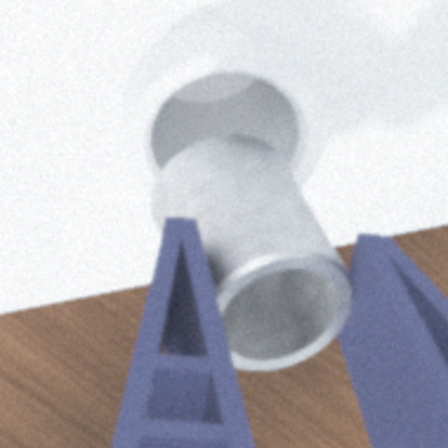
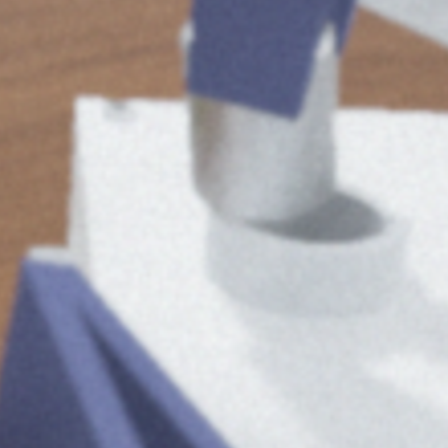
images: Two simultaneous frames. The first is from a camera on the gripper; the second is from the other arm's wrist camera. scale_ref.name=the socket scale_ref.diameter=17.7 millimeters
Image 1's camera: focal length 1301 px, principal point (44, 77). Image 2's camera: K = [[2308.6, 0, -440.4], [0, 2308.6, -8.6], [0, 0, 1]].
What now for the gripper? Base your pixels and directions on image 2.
Swing the held bushing's back end 6° right and 11° away from the camera, pivoting on its leading end. Move the held bushing 5.5 mm right and 1.2 mm toward the camera. Then push it straight in.
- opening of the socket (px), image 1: (225, 141)
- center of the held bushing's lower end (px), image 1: (219, 193)
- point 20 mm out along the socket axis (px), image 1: (246, 241)
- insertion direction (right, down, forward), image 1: [0.01, -0.49, 0.87]
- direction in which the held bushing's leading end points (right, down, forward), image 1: [-0.19, -0.54, 0.82]
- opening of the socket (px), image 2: (308, 208)
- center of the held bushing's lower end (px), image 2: (263, 179)
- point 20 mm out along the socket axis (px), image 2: (323, 54)
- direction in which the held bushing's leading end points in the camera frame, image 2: [0.18, 0.86, 0.48]
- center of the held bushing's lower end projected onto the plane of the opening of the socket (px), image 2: (261, 199)
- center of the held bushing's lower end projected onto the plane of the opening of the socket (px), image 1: (217, 180)
